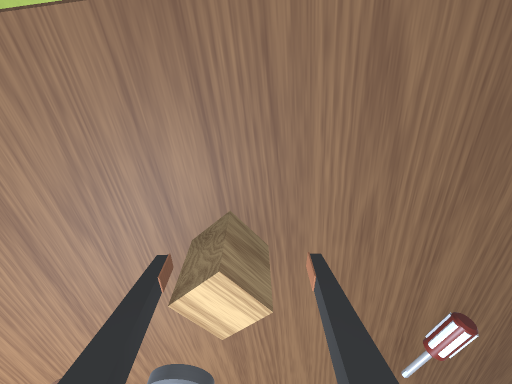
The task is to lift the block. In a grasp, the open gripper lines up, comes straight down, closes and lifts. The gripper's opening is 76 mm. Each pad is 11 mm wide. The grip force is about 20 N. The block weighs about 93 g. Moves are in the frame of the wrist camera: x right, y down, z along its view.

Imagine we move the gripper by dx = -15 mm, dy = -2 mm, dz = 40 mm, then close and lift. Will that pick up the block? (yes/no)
no
